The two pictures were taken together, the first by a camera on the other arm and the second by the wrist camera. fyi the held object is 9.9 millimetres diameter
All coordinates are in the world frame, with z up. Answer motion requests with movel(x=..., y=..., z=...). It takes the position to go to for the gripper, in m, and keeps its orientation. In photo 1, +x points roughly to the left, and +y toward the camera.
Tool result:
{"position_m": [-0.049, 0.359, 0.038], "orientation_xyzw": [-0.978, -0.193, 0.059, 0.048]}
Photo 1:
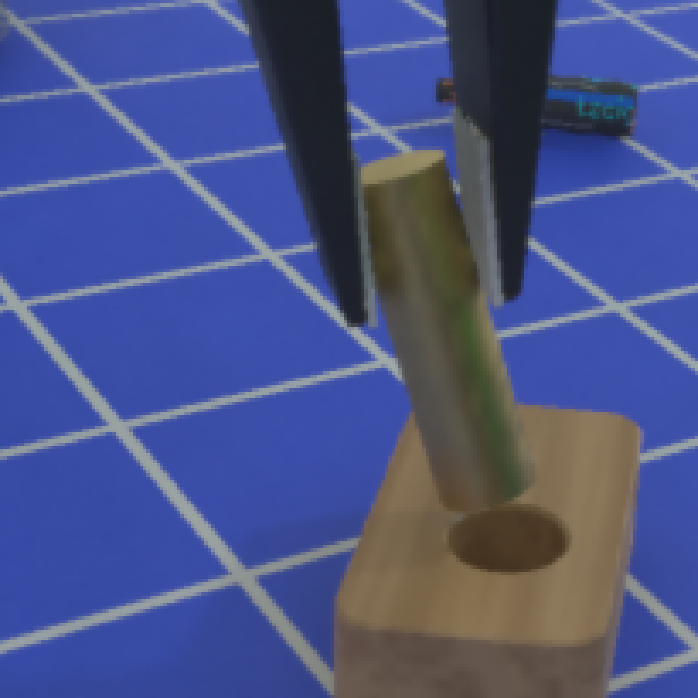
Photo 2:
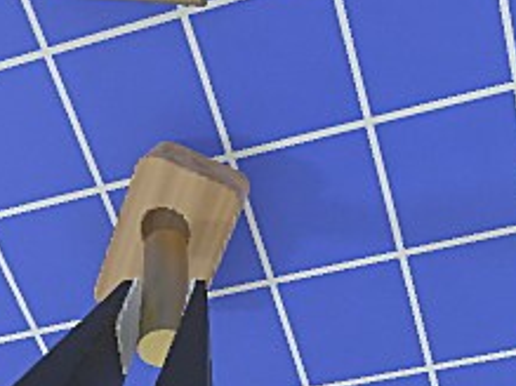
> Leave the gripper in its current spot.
movel(x=-0.049, y=0.359, z=0.038)
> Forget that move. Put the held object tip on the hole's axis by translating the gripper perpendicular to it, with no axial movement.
movel(x=-0.051, y=0.360, z=0.038)
